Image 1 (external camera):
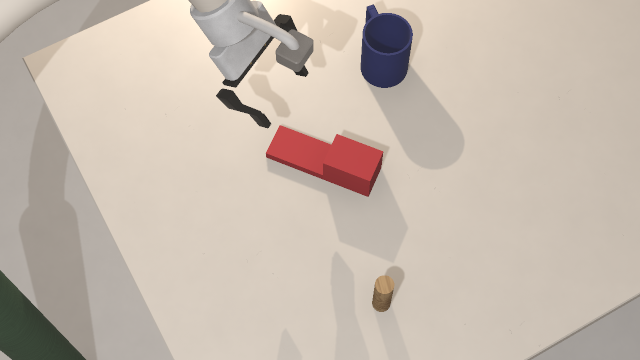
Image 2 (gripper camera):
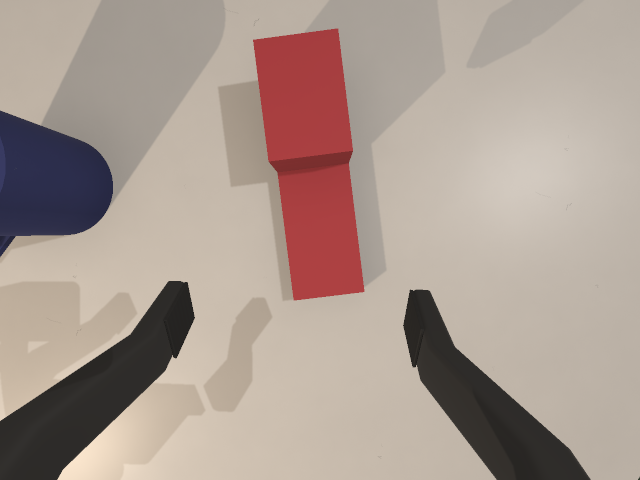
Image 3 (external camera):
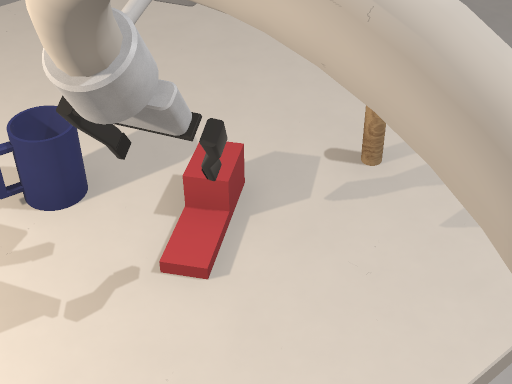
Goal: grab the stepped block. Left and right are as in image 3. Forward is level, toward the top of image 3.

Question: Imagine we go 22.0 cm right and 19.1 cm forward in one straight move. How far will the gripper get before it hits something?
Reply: All the way
